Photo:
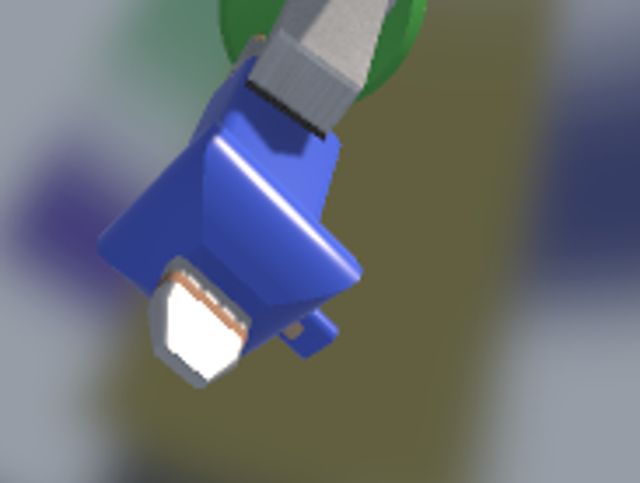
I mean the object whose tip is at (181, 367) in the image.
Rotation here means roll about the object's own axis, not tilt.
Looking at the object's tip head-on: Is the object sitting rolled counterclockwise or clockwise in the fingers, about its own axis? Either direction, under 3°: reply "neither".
Clockwise

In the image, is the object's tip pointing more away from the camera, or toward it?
Toward

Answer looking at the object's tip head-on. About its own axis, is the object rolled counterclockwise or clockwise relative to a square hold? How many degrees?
12° clockwise
